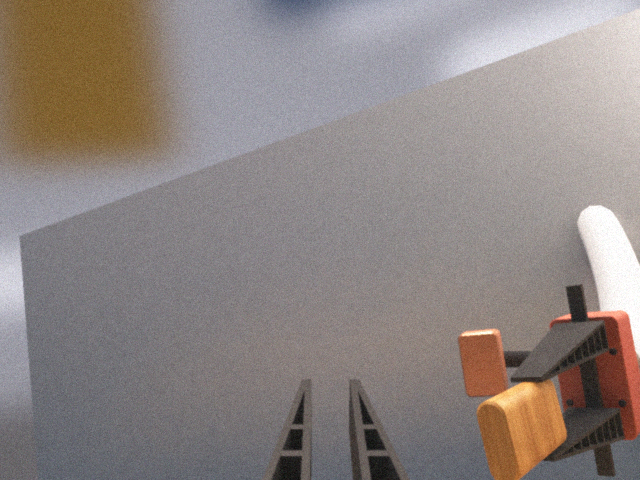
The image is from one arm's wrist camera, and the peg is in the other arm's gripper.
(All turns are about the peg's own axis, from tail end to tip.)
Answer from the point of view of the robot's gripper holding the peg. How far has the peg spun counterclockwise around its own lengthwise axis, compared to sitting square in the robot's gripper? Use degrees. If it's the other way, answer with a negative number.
-6

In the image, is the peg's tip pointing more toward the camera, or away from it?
Toward
